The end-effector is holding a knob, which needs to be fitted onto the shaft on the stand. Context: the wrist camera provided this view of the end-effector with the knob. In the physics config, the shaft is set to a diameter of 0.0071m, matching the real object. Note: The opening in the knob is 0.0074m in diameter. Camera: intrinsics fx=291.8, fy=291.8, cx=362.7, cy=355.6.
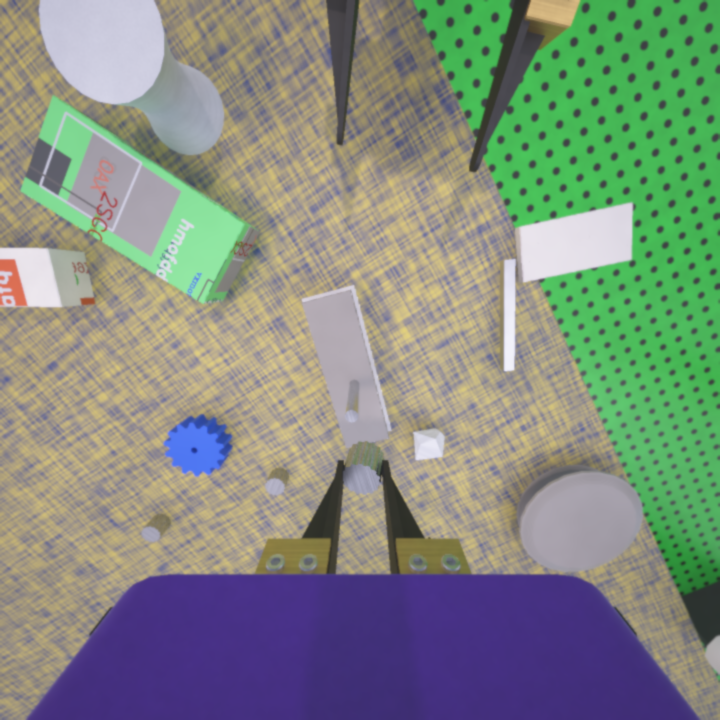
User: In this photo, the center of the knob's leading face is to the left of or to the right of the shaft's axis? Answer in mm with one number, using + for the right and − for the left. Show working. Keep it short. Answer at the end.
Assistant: Leading end at [366, 455], shaft at [351, 416]
Gap along the axis ≈ 26.4 mm
Pushed straight on, it lands at [365, 427]
Its miss has a component of 14.6 px to the right
Scale that way ≈ 1.86 px/mm
Offset = 14.6 / 1.86 = 7.8 mm
=> +7.8
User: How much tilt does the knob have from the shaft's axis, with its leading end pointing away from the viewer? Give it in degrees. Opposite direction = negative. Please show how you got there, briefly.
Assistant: If it were straight, the knob would be seen about 33° from end-on
It's seen about 42° from end-on
Its tail end leans 42 - 33 = 9° away from the viewer, so its leading end points toward the viewer
=> -9
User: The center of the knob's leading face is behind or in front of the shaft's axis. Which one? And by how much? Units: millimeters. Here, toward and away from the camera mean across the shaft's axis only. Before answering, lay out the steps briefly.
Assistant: Leading end at [366, 455], shaft at [351, 416]
Gap along the axis ≈ 26.4 mm
Pushed straight on, it lands at [365, 427]
Its miss has a component of 10.9 px away from the viewer
Scale that way ≈ 1.7 px/mm
Offset = 10.9 / 1.7 = 6.4 mm
=> Behind, 6.4 mm
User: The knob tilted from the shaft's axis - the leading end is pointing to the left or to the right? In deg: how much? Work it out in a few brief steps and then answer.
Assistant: Leading end at [366, 455]
10 mm back along its center line: [362, 471]
If it were straight, that would be at [366, 469]
The difference has a component of 4.1 px to the left
At about 2.37 px/mm, that's 4.1 / 2.37 = 1.7 mm
Its tail end leans asin(1.7 / 10) = 10° that way, so its leading end points to the right
=> Right, 10 degrees
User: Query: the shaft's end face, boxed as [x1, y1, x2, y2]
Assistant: [345, 410, 358, 422]
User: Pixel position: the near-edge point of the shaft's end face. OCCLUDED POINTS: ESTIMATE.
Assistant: [351, 410]
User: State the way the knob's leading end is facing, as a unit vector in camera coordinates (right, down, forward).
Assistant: [0.18, -0.38, 0.91]
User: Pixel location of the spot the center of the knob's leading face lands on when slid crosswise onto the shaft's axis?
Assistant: [349, 442]
